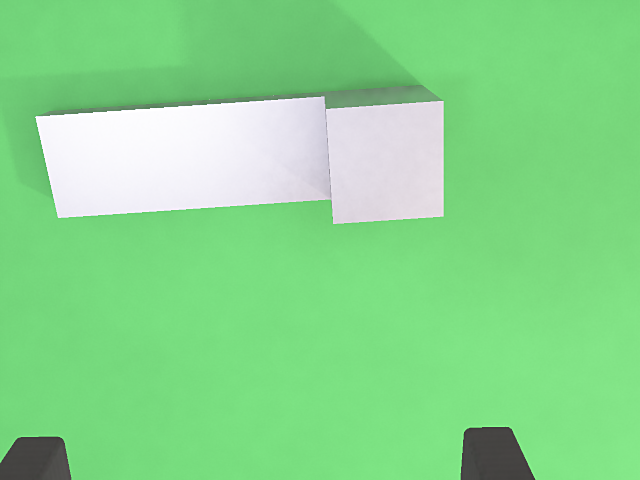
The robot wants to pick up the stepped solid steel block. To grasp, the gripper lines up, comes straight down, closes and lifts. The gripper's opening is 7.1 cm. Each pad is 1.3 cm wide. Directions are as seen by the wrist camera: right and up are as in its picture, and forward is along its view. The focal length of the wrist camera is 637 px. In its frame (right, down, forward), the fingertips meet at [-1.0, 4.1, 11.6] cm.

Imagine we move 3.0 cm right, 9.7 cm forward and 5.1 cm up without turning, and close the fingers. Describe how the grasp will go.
It's held firmly, and lifts cleanly.

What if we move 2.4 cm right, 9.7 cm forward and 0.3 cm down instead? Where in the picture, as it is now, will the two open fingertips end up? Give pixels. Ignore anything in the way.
[255, 374] and [466, 369]

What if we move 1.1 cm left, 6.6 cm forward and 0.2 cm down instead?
[122, 394] and [371, 389]
